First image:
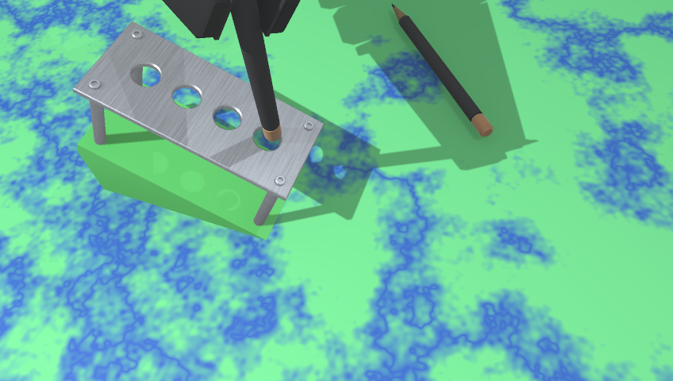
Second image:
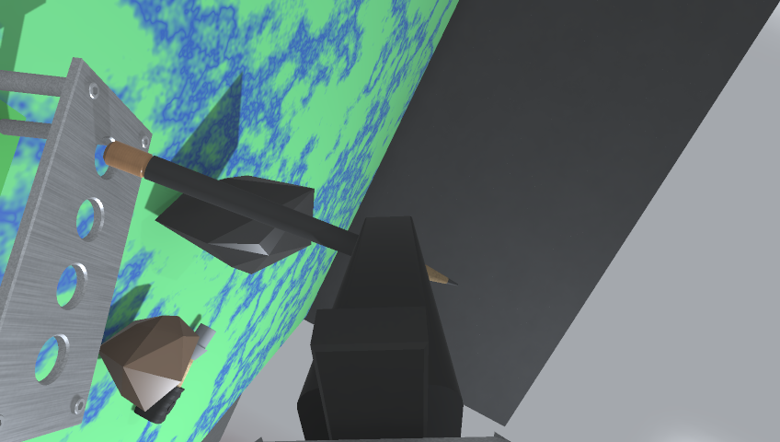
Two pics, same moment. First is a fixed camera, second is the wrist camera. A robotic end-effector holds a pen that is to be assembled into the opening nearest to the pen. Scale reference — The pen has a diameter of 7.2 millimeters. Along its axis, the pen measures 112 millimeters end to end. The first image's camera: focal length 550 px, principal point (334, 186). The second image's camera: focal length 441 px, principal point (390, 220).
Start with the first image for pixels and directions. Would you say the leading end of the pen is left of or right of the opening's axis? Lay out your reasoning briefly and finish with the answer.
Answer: Leading end at (273, 133), opening at (267, 138)
Gap along the axis ≈ 1.0 mm
Pushed straight in, it lands at (272, 135)
Its miss has a component of 3.5 px right
Scale that way ≈ 2.49 px/mm
Offset = 3.5 / 2.49 = 1.4 mm
Answer: Right
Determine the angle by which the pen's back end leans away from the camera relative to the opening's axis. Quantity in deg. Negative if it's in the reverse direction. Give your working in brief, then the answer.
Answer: Leading end at (273, 133)
50 mm back along its center line: (258, 72)
If it were straight, that would be at (306, 56)
The difference has a component of 27.9 px toward the camera
At about 2.39 px/mm, that's 27.9 / 2.39 = 11.7 mm
Its back end leans asin(11.7 / 50) = 14° that way, so its leading end points away from the camera
Answer: -14
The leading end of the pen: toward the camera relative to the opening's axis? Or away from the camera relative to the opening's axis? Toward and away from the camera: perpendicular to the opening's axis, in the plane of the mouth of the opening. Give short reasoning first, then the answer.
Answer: The first image: leading end at (273, 133), opening at (267, 138)
The second image: leading end at (108, 151), opening at (107, 158)
Let g be the gap along the axis, d the offset away from the first image's camera, and s the offset to the right in the first image
s ≈ 1.4 mm
In the first image it looks 2.4 mm out along the axis: 0.54 g + 0.84 d = 2.4
In the second image it looks 0.0 mm out along the axis: 0.87 g - 0.47 d + 0.12 s = 0.0
Solving: g = 1.0 mm, d = 2.2 mm
Answer: Away
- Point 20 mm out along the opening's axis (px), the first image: (278, 111)
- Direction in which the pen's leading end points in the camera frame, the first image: [-0.02, 0.30, 0.95]
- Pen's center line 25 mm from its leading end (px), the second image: (199, 186)
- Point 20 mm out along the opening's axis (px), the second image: (181, 165)
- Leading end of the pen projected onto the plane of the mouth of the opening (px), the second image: (104, 150)
